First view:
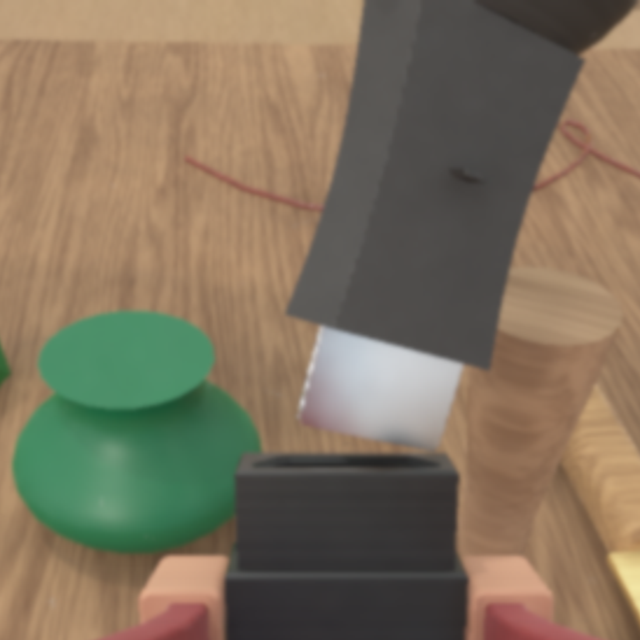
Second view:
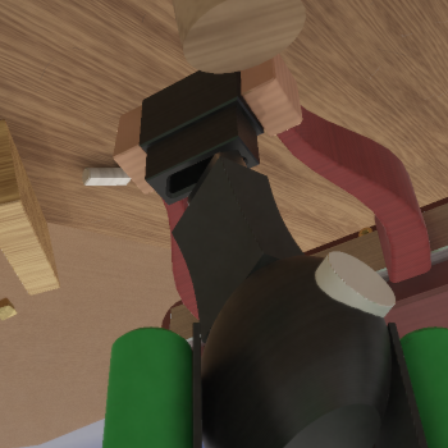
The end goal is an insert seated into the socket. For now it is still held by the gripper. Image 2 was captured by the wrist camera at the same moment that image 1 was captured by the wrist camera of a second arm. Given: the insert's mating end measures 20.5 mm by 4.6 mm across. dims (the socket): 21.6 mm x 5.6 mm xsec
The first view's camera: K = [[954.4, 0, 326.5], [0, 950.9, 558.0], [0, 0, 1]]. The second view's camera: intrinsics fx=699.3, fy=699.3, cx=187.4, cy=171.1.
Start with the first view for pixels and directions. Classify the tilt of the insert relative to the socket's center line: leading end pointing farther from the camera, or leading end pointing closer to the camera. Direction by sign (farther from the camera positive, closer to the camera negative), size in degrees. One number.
-4.9
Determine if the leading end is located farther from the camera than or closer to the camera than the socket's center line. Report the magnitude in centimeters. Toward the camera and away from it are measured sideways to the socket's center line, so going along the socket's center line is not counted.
0.0 cm
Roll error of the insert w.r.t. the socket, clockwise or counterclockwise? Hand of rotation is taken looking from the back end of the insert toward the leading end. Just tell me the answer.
counterclockwise
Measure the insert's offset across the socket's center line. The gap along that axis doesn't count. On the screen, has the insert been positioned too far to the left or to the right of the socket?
It has been positioned too far to the right.
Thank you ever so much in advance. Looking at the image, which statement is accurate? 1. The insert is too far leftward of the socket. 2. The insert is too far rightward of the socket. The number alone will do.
2
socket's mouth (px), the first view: (345, 461)
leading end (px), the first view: (361, 434)
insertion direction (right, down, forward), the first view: [0.00, 0.95, 0.33]
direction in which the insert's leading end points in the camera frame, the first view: [-0.26, 0.93, 0.24]
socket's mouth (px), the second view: (201, 173)
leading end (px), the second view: (208, 179)
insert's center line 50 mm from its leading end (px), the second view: (265, 320)
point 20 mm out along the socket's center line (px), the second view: (203, 233)
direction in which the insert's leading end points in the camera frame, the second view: [-0.18, -0.50, 0.84]
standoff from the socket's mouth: 0.3 cm
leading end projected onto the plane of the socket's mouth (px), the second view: (208, 169)
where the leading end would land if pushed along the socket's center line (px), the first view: (361, 461)
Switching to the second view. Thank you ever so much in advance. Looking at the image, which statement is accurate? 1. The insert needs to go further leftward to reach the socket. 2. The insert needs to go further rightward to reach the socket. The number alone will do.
1
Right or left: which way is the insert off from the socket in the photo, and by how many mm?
Right, 2 mm
